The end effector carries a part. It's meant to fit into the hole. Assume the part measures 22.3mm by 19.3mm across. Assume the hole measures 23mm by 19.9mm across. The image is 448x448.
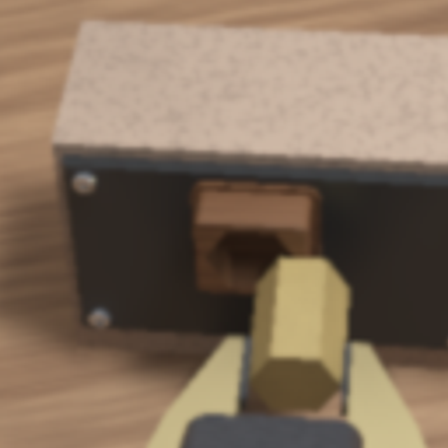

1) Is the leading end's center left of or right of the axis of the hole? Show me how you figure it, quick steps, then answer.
Leading end at (303, 286), hole at (251, 260)
Gap along the axis ≈ 0.4 mm
Pushed straight in, it lands at (303, 285)
Its miss has a component of 54.0 px right
Scale that way ≈ 4.1 px/mm
Offset = 54.0 / 4.1 = 13.2 mm
So: Right
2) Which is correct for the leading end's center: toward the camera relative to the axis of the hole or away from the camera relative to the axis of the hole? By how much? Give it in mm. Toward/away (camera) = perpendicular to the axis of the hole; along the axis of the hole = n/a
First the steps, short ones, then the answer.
Leading end at (303, 286), hole at (251, 260)
Gap along the axis ≈ 0.4 mm
Pushed straight in, it lands at (303, 285)
Its miss has a component of 18.6 px away from the camera
Scale that way ≈ 2.84 px/mm
Offset = 18.6 / 2.84 = 6.5 mm
So: 6.5 mm away
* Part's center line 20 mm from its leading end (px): (298, 347)
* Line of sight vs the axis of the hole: 46°
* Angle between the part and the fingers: 0°
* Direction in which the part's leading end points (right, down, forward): [0.10, -0.74, 0.67]
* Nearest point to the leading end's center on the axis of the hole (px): (251, 261)
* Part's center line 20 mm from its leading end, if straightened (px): (296, 347)
